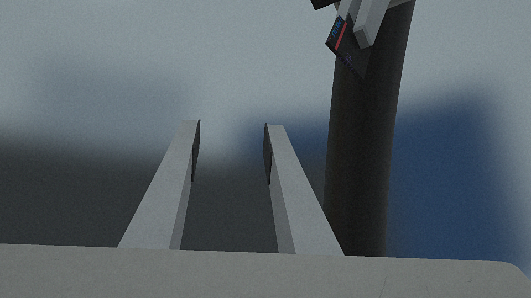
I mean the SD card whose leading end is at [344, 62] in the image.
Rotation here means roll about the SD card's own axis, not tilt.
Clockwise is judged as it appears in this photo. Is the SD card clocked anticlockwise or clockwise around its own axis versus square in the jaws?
anticlockwise

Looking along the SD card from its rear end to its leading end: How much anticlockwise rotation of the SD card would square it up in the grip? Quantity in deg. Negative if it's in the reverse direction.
18.9

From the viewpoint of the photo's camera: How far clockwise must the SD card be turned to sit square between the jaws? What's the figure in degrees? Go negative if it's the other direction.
18.9
